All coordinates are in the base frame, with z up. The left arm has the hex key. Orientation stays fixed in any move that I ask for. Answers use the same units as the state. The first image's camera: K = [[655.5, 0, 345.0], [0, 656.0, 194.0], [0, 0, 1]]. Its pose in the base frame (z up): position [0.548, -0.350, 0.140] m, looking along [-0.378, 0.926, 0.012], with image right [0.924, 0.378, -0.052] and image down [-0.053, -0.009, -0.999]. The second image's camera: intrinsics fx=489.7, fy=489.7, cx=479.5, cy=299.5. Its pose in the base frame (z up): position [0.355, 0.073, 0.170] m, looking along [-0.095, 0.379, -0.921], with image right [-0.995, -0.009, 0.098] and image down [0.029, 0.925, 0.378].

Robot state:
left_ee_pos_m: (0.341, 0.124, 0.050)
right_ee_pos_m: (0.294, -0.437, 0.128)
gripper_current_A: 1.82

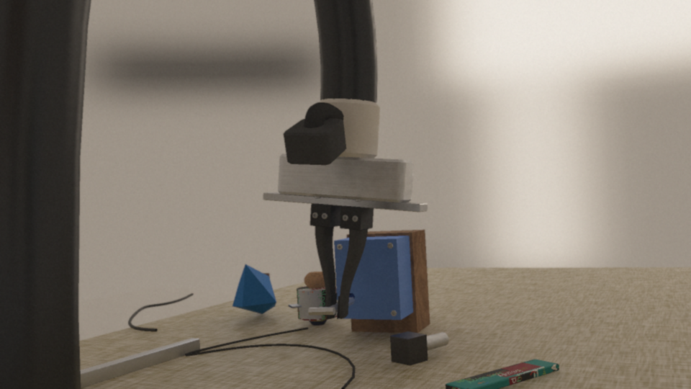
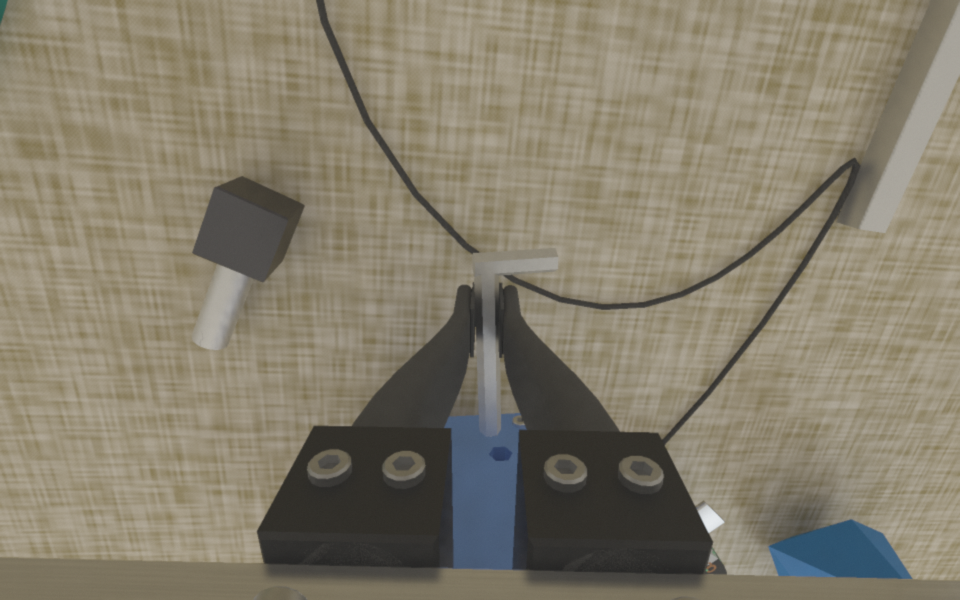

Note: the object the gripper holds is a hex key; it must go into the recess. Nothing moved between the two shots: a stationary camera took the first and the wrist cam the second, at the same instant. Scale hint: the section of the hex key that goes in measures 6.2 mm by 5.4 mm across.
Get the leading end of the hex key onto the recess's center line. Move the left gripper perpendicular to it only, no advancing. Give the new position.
(0.338, 0.124, 0.052)
